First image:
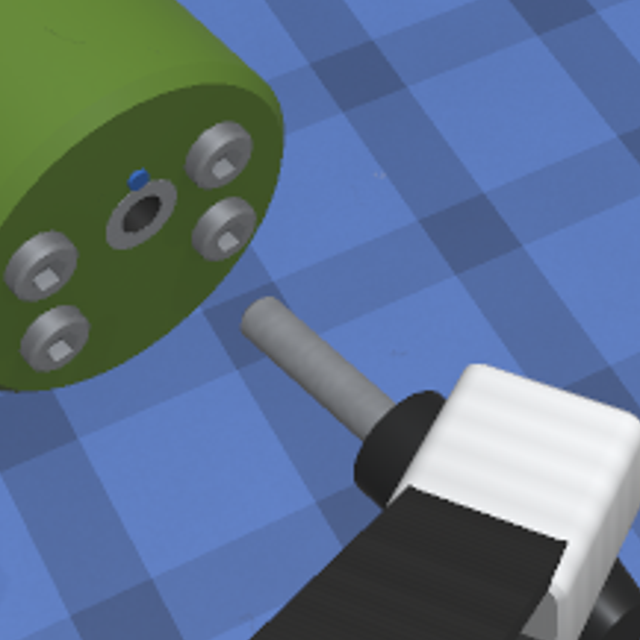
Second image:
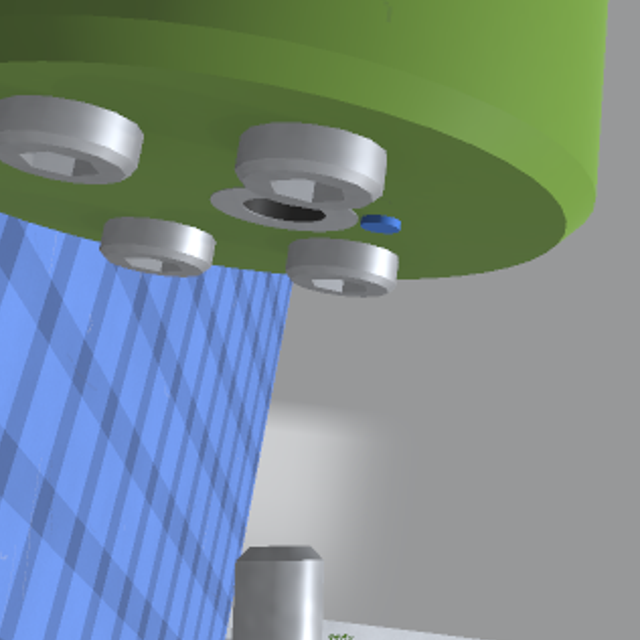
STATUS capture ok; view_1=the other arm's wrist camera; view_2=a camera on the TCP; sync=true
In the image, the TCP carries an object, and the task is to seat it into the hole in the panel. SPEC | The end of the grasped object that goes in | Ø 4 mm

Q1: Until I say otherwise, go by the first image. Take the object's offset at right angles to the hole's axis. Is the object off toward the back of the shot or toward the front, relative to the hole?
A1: Toward the front
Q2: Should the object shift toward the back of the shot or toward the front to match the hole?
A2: Toward the back
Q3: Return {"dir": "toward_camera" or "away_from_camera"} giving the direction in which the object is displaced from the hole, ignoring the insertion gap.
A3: {"dir": "toward_camera"}
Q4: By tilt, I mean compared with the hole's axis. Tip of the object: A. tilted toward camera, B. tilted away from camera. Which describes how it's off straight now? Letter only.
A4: B
